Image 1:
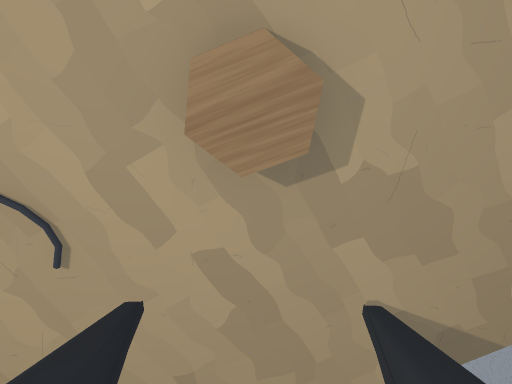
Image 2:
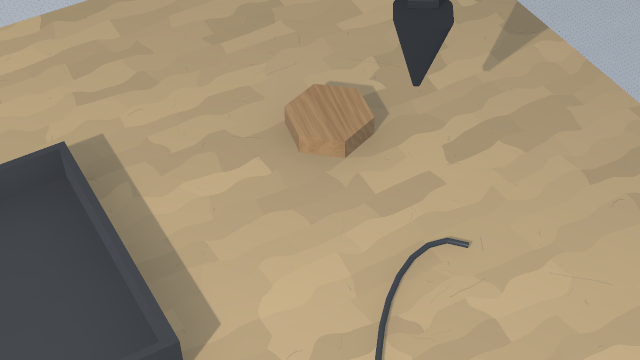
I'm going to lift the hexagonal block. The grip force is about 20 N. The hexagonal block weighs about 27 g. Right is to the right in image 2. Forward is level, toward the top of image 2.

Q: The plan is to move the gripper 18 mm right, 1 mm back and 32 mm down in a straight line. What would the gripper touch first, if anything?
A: Nothing
